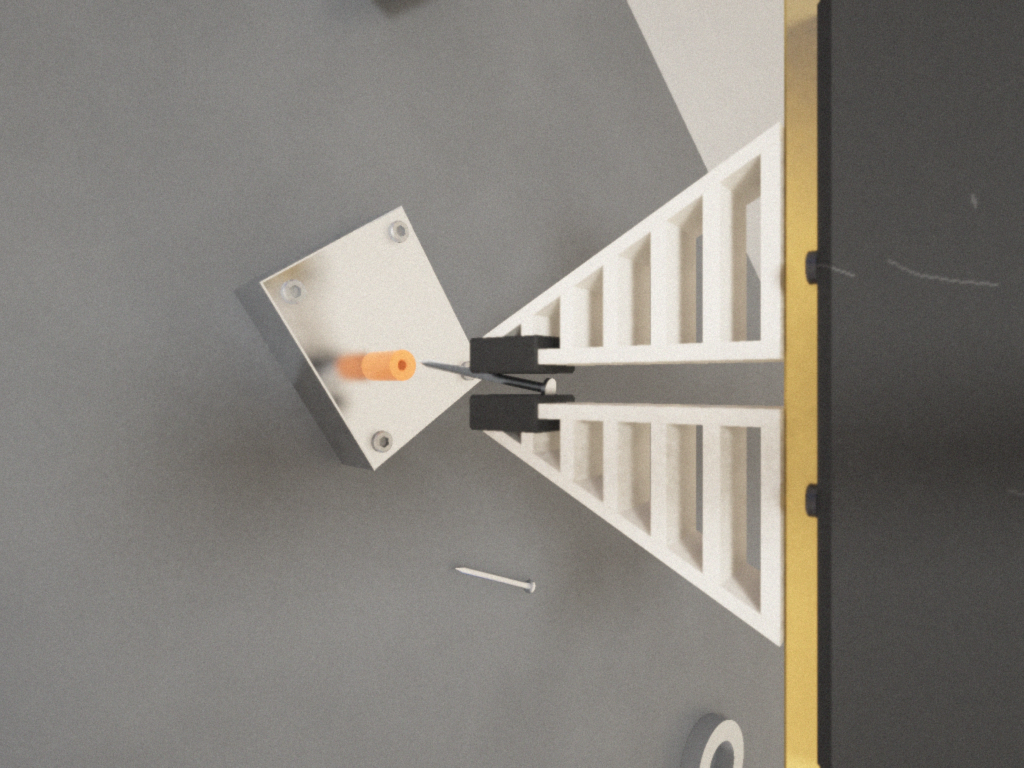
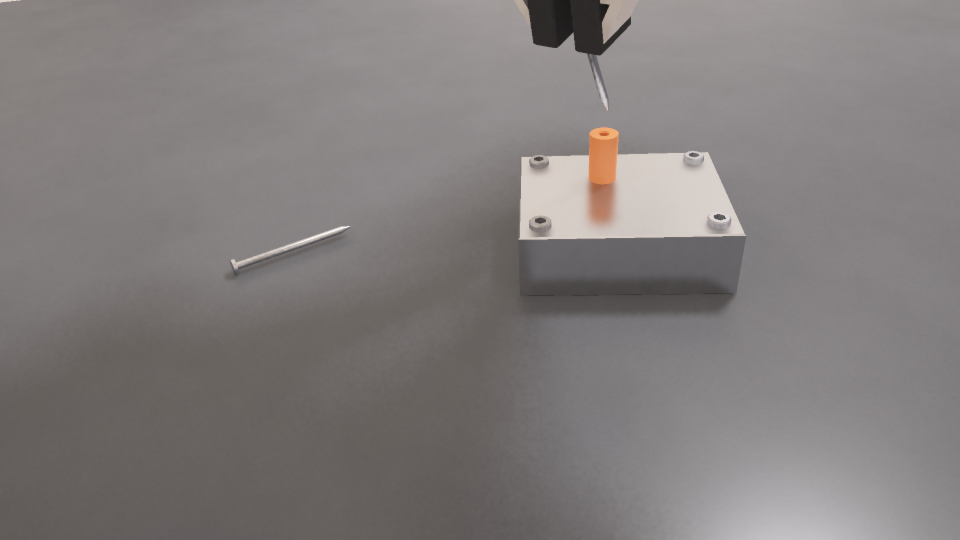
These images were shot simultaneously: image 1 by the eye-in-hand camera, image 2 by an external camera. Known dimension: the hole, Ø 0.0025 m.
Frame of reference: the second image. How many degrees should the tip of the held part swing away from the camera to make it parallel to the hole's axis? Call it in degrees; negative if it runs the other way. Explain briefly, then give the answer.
Tip at (607, 110)
10 mm back along its center line: (598, 77)
If it were straight, that would be at (609, 73)
The difference has a component of 2.1 px closer to the camera
At about 1.39 px/mm, that's 2.1 / 1.39 = 1.5 mm
Its rear end leans asin(1.5 / 10) = 9° that way, so its tip points farther from the camera
Final answer: -9
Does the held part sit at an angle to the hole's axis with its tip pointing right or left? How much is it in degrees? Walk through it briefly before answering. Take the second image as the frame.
Tip at (607, 110)
10 mm back along its center line: (598, 77)
If it were straight, that would be at (609, 73)
The difference has a component of 11.0 px left
At about 3.95 px/mm, that's 11.0 / 3.95 = 2.8 mm
Its rear end leans asin(2.8 / 10) = 16° that way, so its tip points right
Final answer: right, 16°
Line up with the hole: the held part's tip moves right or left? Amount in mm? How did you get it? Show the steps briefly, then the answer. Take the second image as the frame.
Tip at (607, 110), hole at (604, 133)
Gap along the axis ≈ 6.8 mm
Pushed straight in, it lands at (606, 134)
Its miss has a component of 2.6 px right
Scale that way ≈ 3.76 px/mm
Offset = 2.6 / 3.76 = 0.7 mm
Final answer: left, 0.7 mm
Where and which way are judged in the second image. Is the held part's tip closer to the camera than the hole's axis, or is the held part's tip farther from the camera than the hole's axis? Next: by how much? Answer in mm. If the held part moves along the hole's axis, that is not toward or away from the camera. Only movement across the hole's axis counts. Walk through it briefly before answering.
The second image: tip at (607, 110), hole at (604, 133)
The first image: tip at (418, 361), hole at (403, 365)
Let g be the gap along the axis, d the offset away from the second image's camera, and s the offset to the right in the second image
s ≈ 0.7 mm
In the second image it looks 6.1 mm out along the axis: 0.91 g + 0.41 d = 6.1
In the first image it looks 3.7 mm out along the axis: 0.55 g - 0.76 d - 0.34 s = 3.7
Solving: g = 6.8 mm, d = -0.2 mm
Final answer: closer, 0.2 mm
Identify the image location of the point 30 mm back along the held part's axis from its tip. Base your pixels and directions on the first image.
(524, 384)
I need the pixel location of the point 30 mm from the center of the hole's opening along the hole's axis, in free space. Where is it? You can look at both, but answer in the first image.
(481, 362)
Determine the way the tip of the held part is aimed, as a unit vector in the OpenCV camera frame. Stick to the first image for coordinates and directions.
[-0.84, -0.18, 0.52]
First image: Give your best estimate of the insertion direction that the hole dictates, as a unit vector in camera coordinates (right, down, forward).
[-0.68, 0.00, 0.73]
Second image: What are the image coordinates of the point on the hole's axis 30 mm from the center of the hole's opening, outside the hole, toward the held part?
(608, 20)
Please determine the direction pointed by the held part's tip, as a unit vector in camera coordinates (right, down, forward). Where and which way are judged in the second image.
[0.35, 0.71, 0.61]
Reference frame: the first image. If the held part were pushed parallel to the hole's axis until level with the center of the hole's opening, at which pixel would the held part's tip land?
(402, 362)
